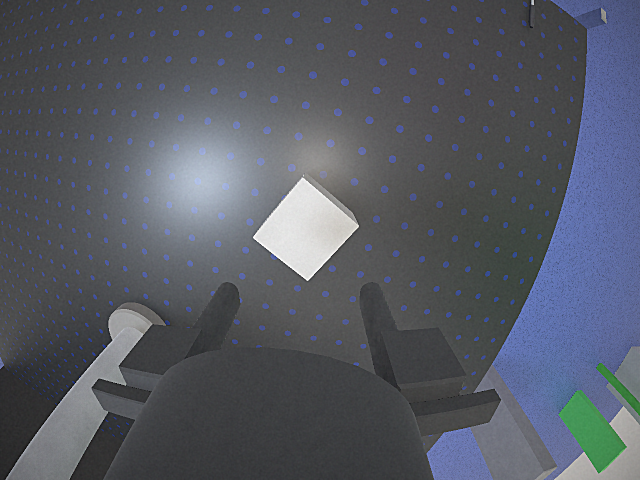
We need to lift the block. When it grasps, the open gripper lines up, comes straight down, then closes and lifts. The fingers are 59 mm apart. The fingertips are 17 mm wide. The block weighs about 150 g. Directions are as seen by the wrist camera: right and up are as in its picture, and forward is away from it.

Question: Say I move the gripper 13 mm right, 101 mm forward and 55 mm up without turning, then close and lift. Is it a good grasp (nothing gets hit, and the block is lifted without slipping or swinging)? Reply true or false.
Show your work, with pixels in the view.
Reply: Open fingertips: (288, 208) and (359, 207)
Their height above the table: 27 mm
Way in: a finger hits the block at (284, 207).
Answer: false

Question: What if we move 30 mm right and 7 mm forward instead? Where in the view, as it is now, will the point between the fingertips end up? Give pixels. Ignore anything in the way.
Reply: (359, 295)

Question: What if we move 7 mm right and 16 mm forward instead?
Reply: (314, 292)
